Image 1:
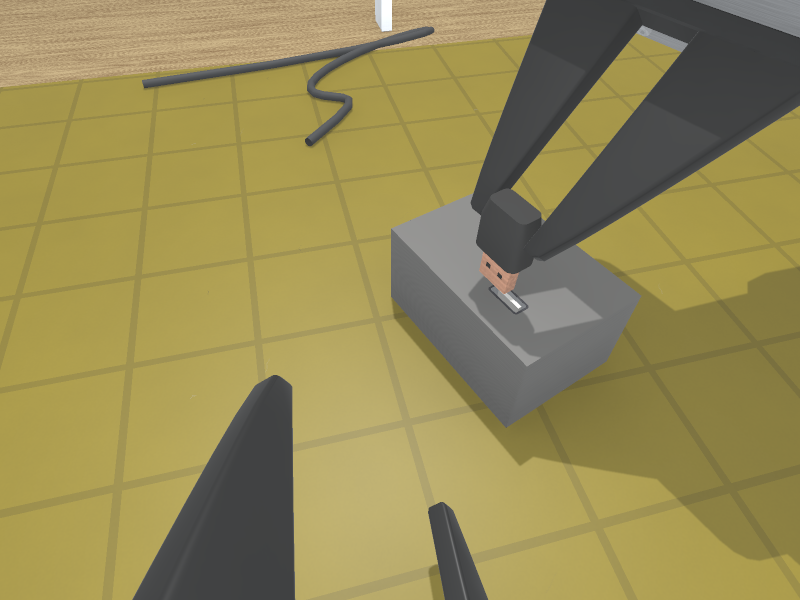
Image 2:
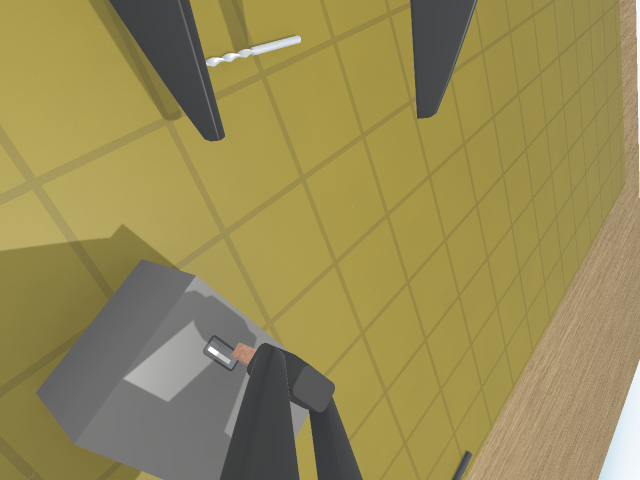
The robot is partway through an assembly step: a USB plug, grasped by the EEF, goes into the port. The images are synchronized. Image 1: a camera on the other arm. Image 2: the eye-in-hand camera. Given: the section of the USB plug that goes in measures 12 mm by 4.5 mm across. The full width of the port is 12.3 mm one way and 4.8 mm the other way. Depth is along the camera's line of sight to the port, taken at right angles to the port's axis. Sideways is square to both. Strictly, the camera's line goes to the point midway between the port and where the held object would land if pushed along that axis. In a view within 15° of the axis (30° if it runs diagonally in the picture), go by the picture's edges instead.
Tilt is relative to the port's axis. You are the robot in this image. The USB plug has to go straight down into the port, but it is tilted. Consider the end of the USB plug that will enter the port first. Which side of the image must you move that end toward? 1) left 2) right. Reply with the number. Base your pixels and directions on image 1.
2
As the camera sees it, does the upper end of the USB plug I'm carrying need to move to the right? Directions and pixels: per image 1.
No
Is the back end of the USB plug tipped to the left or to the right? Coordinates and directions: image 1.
right
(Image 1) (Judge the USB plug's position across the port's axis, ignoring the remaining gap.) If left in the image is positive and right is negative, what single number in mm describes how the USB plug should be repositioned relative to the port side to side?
-4.9 mm
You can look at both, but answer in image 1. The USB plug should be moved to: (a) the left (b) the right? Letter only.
b
